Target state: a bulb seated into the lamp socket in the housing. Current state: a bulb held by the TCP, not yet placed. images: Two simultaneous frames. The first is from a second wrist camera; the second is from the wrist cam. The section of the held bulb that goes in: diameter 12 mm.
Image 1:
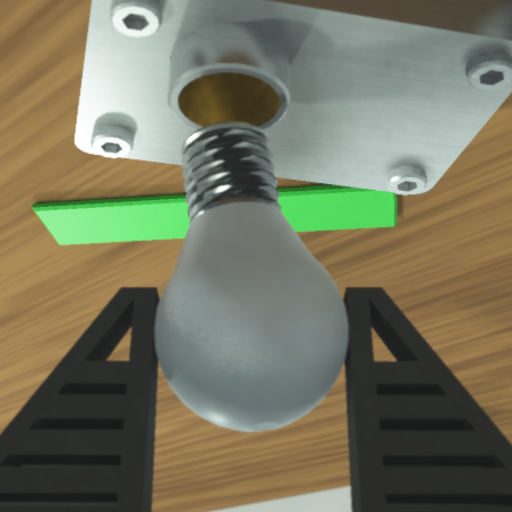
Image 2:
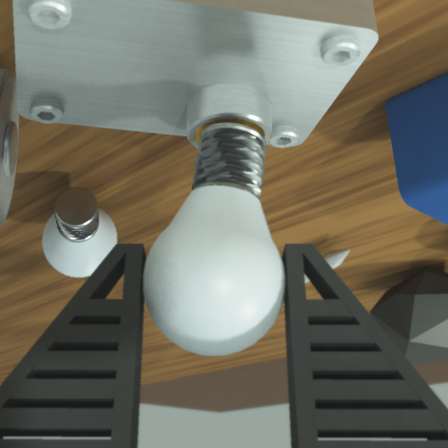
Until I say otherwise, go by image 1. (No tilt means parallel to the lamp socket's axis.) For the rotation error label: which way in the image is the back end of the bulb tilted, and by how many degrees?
Right, 8.2°
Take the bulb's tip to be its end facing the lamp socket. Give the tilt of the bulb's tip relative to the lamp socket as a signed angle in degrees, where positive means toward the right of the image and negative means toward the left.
-8.2°
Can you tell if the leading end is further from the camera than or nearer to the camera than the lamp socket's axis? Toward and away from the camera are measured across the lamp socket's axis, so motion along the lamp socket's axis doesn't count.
further
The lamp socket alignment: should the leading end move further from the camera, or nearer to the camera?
nearer
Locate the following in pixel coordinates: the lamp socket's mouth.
(228, 103)
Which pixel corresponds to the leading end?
(225, 144)
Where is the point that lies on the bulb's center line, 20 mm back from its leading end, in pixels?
(244, 284)
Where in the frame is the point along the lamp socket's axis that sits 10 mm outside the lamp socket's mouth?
(226, 170)
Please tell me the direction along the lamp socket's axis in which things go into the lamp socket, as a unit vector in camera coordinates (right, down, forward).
[0.02, -0.85, 0.53]
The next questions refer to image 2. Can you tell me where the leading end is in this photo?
(233, 138)
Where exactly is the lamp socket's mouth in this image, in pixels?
(229, 136)
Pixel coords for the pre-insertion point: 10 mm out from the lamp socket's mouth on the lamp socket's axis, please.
(230, 186)
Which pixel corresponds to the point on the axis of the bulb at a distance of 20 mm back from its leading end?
(218, 246)
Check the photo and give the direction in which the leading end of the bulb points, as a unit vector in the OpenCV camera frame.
[0.14, -0.87, 0.48]
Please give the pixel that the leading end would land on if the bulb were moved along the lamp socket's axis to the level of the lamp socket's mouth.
(232, 123)
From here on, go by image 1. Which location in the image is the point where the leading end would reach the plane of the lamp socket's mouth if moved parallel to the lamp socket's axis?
(225, 124)
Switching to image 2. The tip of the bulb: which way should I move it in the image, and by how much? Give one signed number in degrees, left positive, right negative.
8.2°
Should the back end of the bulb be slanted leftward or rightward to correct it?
It should be slanted rightward.
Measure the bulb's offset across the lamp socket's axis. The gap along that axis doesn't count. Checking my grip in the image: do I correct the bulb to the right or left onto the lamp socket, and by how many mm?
Left, 0.7 mm
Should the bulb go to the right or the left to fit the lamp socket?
It should go to the left.
